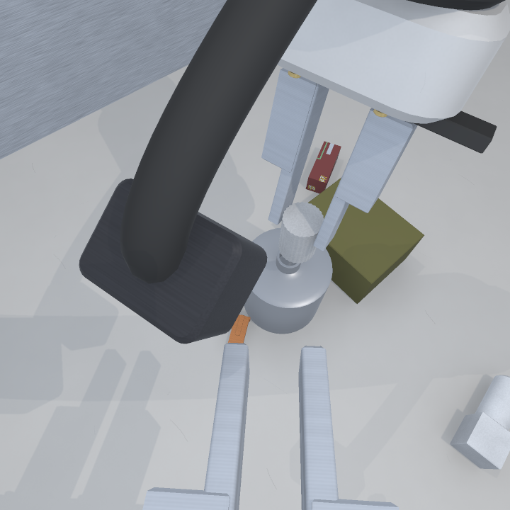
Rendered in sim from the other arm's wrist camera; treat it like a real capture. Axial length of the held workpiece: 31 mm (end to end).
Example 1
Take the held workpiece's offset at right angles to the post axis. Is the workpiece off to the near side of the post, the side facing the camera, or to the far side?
near

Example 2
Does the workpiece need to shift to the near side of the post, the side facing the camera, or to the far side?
far

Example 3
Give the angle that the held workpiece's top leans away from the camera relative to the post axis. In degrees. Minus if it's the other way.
-1

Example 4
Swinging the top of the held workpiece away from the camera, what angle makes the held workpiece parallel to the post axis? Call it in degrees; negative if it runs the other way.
1
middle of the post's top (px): (289, 256)
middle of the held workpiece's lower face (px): (296, 246)
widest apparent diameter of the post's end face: 25 px
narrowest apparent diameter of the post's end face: 22 px
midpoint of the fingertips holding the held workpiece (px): (300, 229)
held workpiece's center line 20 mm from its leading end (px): (300, 229)
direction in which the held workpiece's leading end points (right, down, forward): [-0.01, 0.46, 0.89]
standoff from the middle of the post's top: 18.5 mm
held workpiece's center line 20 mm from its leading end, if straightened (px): (301, 229)
